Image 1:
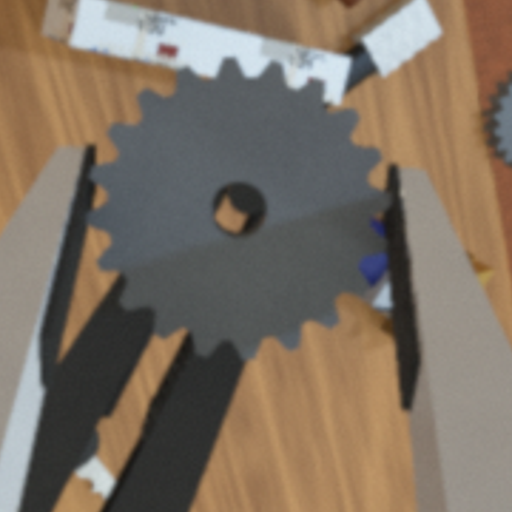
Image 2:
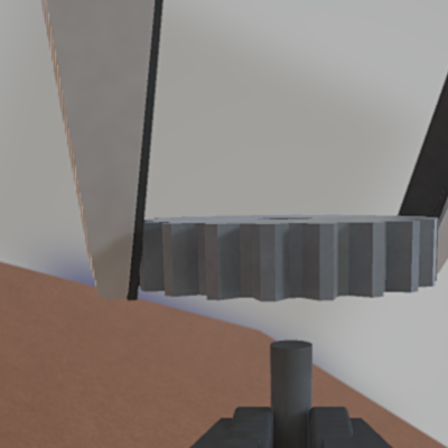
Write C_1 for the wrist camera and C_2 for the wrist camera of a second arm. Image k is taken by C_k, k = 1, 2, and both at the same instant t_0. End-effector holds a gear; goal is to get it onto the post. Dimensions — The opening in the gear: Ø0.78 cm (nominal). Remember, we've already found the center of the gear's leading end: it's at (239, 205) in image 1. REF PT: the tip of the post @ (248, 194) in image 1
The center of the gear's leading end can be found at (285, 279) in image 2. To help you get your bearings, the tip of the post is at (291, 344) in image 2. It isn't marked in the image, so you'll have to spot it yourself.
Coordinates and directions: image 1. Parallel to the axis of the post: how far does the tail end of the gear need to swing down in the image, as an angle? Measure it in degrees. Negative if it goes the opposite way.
0
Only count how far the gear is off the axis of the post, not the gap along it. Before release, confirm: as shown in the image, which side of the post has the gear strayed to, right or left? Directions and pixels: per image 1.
Left
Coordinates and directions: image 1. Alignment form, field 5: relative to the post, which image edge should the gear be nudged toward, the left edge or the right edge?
Right edge
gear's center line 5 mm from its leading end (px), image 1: (239, 207)
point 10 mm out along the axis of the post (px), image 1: (248, 199)
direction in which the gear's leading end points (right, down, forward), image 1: [-0.01, -0.09, 1.00]
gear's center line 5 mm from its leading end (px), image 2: (285, 244)
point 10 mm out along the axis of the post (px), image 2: (291, 276)
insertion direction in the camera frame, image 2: [0.00, 0.98, 0.18]
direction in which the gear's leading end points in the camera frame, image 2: [0.01, 0.98, 0.18]
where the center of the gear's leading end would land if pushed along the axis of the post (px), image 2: (285, 346)
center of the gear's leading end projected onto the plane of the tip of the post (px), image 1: (239, 200)
